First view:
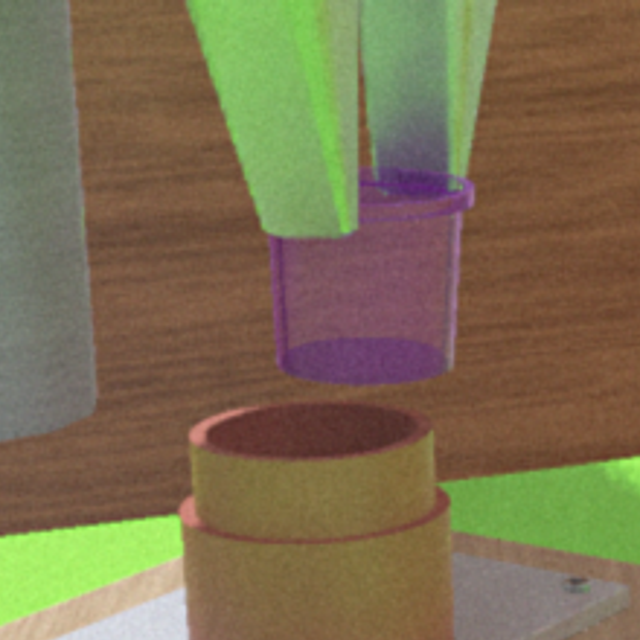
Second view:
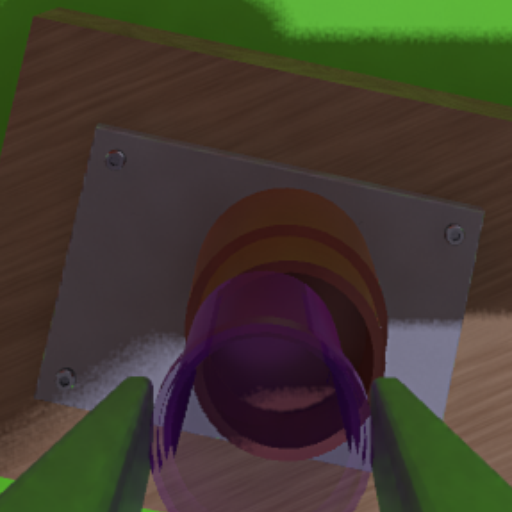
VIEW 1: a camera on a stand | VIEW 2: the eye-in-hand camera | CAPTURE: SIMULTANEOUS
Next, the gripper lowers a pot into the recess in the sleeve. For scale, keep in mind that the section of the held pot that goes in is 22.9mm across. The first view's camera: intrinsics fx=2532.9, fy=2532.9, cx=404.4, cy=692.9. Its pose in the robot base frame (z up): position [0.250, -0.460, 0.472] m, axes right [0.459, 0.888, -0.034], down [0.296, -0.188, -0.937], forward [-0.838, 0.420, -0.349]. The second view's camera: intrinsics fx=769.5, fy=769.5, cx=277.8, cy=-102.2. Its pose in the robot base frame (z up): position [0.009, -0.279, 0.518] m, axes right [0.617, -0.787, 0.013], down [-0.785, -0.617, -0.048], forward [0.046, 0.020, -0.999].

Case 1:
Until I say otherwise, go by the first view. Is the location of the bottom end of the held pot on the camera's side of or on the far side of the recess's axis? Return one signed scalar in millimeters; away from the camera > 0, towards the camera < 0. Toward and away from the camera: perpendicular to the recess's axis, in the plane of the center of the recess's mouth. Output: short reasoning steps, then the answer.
The first view: leading end at (365, 363), recess at (311, 429)
The second view: leading end at (263, 348), recess at (288, 360)
Let g be the gap along the axis, d the offset away from the first view's camera, and s the offset to the right in the first view
s ≈ 7.4 mm
In the first view it looks 8.3 mm out along the axis: 0.97 g + 0.25 d = 8.3
In the second view it looks -3.7 mm across the axis (right is positive): -0.91 d - 0.4 s = -3.7
Solving: g = 8.3 mm, d = 0.8 mm
=> +0.8

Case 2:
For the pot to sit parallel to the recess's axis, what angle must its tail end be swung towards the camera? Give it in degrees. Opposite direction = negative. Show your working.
Leading end at (365, 363)
20 mm back along its center line: (364, 209)
If it were straight, that would be at (359, 208)
The difference has a component of 0.4 px towards the camera
At about 1.33 px/mm, that's 0.4 / 1.33 = 0.3 mm
Its tail end leans asin(0.3 / 20) = 1° that way, so its leading end points away from the camera
=> -1
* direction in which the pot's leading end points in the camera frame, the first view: [0.00, 0.93, 0.36]
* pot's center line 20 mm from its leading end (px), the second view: (261, 427)
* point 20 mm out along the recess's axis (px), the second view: (291, 440)
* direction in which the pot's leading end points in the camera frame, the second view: [-0.01, 0.09, 1.00]
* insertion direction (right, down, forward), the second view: [-0.01, 0.05, 1.00]
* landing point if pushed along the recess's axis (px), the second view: (263, 321)
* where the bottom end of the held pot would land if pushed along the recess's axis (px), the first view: (367, 425)

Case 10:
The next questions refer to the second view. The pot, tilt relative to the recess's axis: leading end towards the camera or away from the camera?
away

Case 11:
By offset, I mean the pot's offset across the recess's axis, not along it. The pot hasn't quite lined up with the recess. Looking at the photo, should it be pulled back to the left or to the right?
It should be pulled back to the right.
